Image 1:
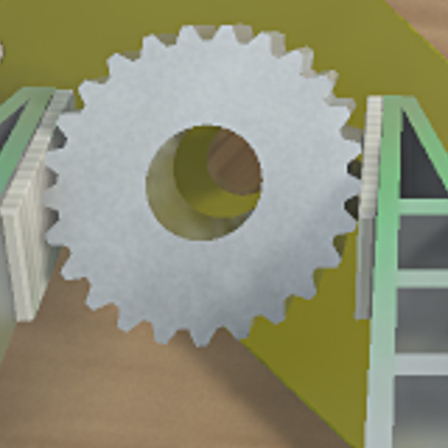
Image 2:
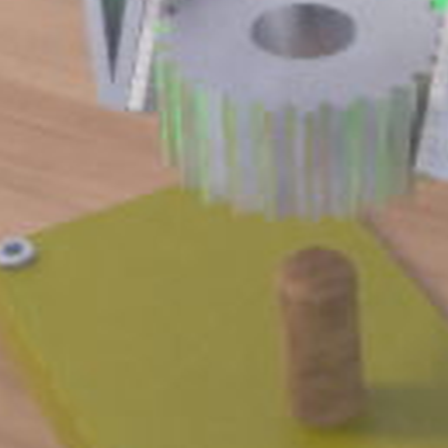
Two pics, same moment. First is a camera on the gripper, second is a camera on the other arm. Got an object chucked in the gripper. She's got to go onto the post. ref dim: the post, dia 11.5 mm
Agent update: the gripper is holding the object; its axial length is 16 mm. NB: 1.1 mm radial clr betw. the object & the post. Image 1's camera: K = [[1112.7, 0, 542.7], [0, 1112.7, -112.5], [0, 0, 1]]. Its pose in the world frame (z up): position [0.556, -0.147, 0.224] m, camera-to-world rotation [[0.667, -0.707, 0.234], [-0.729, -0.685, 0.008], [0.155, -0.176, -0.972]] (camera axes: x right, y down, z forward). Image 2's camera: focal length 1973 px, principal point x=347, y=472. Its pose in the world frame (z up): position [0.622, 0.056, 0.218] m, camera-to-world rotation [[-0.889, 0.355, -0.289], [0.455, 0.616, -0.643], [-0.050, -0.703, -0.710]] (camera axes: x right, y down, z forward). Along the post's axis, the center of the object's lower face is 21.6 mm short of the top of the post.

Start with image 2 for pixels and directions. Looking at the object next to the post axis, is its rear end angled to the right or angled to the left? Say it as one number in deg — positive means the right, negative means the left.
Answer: 3.2
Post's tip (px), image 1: x=244, y=157
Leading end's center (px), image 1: x=225, y=165
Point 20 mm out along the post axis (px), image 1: x=228, y=166
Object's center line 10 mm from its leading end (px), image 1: x=213, y=175
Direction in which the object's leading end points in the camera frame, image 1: [-0.12, 0.12, 0.99]
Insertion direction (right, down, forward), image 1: [-0.15, 0.18, 0.97]
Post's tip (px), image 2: x=315, y=266
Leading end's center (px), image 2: x=305, y=139
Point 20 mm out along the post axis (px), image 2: x=305, y=148
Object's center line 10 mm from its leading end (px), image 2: x=304, y=73
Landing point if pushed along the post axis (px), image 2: x=315, y=267
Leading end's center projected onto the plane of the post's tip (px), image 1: x=243, y=156
